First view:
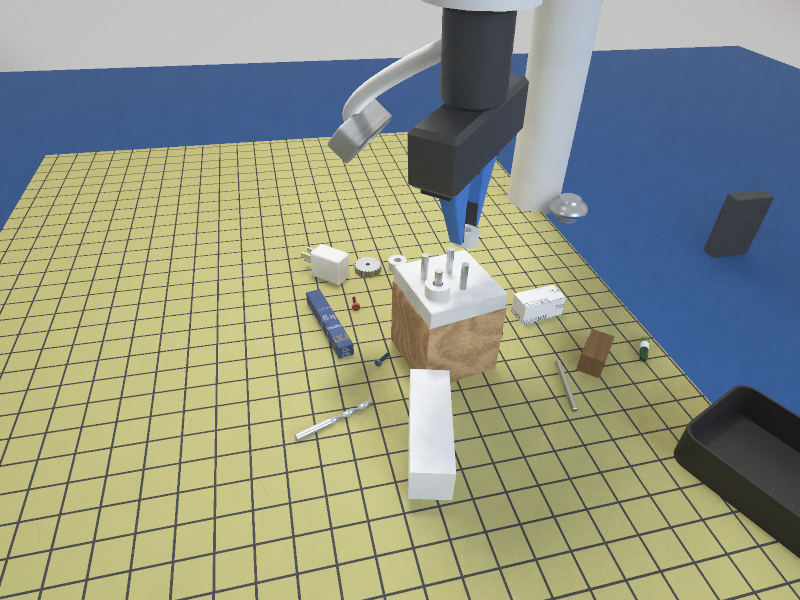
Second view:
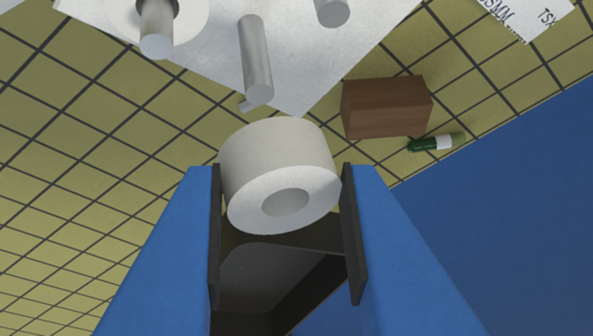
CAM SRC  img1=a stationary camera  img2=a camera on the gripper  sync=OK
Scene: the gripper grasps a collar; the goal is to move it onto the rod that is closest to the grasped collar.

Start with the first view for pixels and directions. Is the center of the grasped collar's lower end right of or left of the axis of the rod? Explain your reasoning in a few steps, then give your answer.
Leading end at [464, 242], rod at [465, 264]
Gap along the axis ≈ 21.5 mm
Pushed straight on, it lands at [461, 262]
Its miss has a component of 4.0 px left
Scale that way ≈ 1.12 px/mm
Offset = 4.0 / 1.12 = 3.6 mm
=> left
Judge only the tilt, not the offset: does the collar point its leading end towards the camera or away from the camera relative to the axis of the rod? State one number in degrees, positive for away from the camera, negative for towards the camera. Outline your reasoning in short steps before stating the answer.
Leading end at [464, 242]
10 mm back along its center line: [466, 232]
If it were straight, that would be at [465, 232]
The difference has a component of 0.6 px away from the camera
At about 0.6 px/mm, that's 0.6 / 0.6 = 1.0 mm
Its rear end leans asin(1.0 / 10) = 6° that way, so its leading end points towards the camera
=> -6
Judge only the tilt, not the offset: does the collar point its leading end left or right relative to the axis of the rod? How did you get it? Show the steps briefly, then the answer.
Leading end at [464, 242]
10 mm back along its center line: [466, 232]
If it were straight, that would be at [465, 232]
The difference has a component of 0.7 px right
At about 1.17 px/mm, that's 0.7 / 1.17 = 0.6 mm
Its rear end leans asin(0.6 / 10) = 3° that way, so its leading end points left
=> left
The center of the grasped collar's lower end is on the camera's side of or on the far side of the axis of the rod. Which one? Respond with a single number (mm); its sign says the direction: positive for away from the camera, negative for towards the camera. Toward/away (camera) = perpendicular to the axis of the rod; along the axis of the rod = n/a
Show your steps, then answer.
The first view: leading end at [464, 242], rod at [465, 264]
The second view: leading end at [271, 153], rod at [260, 94]
Let g be the gap along the axis, d the offset away from the first view's camera, and s the offset to the right in the first view
s ≈ -3.6 mm
In the first view it looks 18.7 mm out along the axis: 0.83 g + 0.56 d = 18.7
In the second view it looks 0.7 mm across the axis (right is positive): 0.96 d + 0.27 s = 0.7
Solving: g = 21.4 mm, d = 1.7 mm
=> +1.7
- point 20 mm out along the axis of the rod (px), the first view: [467, 245]
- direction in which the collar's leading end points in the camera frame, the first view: [-0.11, 0.83, 0.54]
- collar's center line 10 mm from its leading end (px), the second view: [282, 192]
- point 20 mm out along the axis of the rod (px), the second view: [268, 160]
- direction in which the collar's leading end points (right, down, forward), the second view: [-0.25, -0.78, 0.57]
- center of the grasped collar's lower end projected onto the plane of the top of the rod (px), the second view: [261, 82]
